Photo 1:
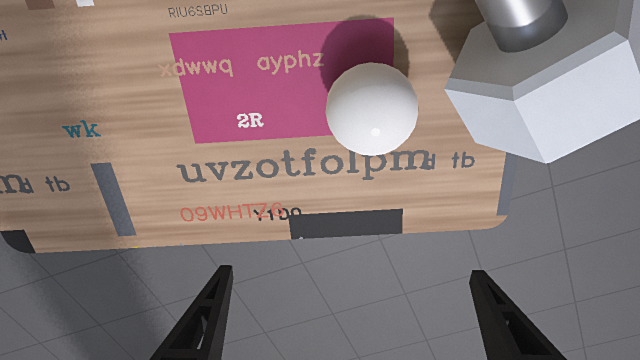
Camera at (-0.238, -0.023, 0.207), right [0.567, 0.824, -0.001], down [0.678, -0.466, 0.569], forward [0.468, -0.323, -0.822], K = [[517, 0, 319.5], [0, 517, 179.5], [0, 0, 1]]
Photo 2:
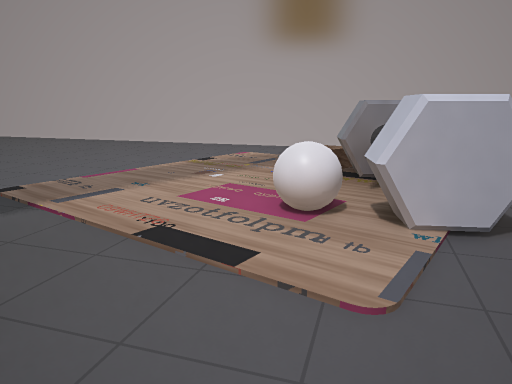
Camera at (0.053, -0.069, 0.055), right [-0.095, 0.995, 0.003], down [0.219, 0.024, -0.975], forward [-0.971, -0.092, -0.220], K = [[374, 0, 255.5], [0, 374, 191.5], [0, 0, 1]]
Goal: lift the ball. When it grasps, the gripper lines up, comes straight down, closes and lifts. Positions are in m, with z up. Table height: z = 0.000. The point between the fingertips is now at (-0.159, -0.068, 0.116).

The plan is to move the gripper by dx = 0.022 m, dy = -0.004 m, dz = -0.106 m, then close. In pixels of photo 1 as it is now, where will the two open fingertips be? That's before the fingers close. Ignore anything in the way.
(293, 131) and (427, 134)

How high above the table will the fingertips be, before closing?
0.011 m

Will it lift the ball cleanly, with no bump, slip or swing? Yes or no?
No
